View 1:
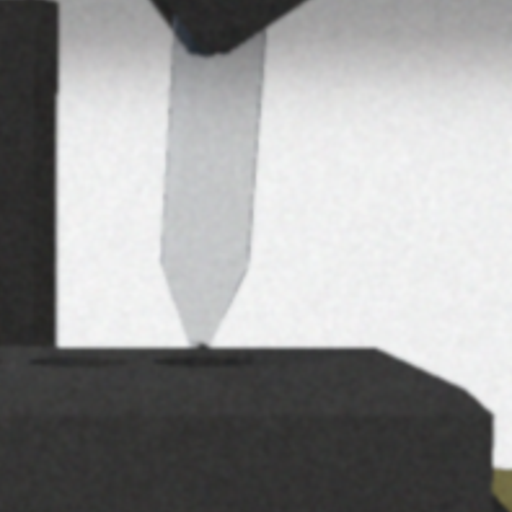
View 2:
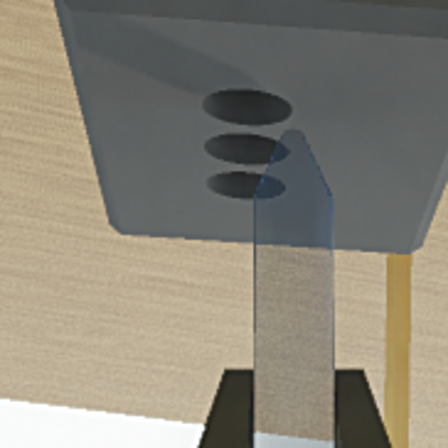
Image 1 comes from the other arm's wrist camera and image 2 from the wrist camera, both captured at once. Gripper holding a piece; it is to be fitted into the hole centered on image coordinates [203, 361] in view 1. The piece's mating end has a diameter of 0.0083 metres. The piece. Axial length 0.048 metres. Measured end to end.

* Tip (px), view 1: (199, 344)
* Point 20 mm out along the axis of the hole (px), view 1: (205, 150)
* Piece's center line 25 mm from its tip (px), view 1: (217, 67)
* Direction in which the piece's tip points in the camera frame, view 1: [-0.05, 0.98, 0.21]
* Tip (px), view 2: (293, 133)
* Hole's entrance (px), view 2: (247, 107)
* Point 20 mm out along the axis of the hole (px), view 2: (234, 289)
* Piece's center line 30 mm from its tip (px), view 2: (294, 405)
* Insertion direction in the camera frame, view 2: [0.05, -0.97, 0.22]
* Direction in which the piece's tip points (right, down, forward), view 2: [-0.01, -0.97, 0.26]
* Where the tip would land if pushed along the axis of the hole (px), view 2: (294, 114)
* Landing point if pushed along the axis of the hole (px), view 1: (198, 367)
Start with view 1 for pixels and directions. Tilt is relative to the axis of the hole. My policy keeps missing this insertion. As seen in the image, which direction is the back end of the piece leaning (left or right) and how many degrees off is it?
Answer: Right, 3 degrees
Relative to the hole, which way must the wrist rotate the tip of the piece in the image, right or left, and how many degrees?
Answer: Right, 3 degrees
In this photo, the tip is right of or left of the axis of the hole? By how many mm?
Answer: Left, 0.4 mm
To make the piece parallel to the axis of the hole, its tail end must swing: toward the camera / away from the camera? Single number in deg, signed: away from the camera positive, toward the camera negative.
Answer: 3
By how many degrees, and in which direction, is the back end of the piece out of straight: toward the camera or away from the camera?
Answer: 3°, toward the camera
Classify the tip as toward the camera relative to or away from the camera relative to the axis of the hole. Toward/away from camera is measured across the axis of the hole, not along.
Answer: Toward
